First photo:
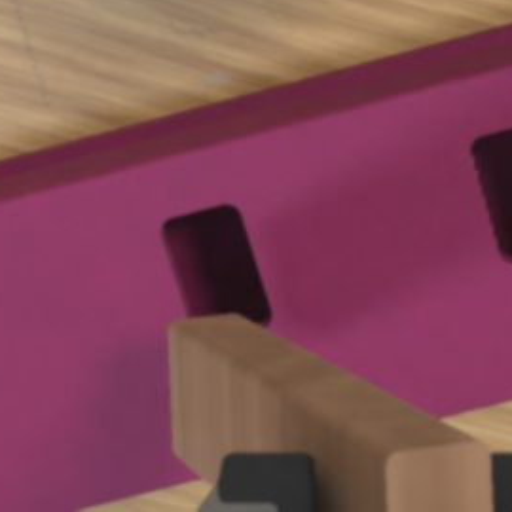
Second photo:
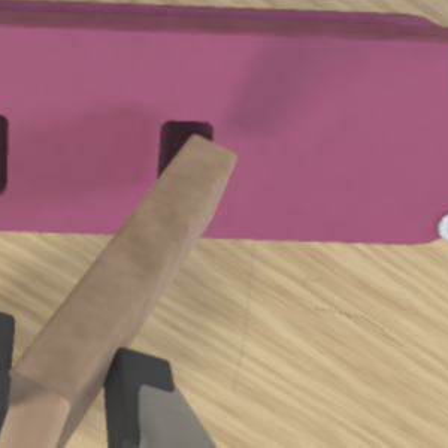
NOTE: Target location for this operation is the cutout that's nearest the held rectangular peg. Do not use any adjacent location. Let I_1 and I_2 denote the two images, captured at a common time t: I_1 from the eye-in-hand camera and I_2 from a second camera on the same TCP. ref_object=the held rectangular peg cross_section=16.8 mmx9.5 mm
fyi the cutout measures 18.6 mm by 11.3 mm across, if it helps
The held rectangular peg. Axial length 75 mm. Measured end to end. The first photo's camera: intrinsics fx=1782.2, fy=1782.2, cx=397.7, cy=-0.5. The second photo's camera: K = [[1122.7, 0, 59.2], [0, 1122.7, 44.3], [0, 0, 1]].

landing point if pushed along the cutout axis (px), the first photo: (226, 313)
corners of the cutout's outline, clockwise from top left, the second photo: (160, 120), (214, 121), (208, 203), (155, 201)
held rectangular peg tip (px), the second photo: (201, 178)
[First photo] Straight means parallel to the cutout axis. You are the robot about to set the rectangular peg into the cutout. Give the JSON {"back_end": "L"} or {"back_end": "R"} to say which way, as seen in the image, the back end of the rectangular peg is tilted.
{"back_end": "R"}
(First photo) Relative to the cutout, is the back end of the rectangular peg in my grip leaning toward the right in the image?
Yes
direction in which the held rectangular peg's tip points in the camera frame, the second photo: [0.42, -0.35, 0.83]
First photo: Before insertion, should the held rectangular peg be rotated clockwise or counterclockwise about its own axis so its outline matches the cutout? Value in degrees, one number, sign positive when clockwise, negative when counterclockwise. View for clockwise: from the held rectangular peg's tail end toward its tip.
-16
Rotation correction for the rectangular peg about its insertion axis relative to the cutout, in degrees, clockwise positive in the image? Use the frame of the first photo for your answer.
-16
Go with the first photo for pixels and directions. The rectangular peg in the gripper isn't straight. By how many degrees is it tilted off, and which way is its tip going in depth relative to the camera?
19°, tip away from the camera
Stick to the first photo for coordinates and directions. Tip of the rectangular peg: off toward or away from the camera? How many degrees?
Away, 19°
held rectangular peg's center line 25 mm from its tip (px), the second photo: (154, 244)
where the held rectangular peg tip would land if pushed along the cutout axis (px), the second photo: (188, 136)
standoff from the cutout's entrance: 22 mm
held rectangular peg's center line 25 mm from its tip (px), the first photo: (268, 426)
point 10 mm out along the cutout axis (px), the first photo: (208, 302)
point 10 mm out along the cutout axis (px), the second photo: (190, 181)
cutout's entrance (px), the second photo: (184, 162)
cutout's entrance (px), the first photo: (216, 274)
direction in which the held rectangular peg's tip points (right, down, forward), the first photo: [-0.36, 0.02, 0.93]
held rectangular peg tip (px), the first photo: (208, 385)
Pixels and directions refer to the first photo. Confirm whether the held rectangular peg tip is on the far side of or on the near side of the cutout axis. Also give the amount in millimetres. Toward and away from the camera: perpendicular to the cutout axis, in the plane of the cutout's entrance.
5 mm to the far side
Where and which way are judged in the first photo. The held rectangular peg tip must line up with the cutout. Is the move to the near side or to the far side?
near side
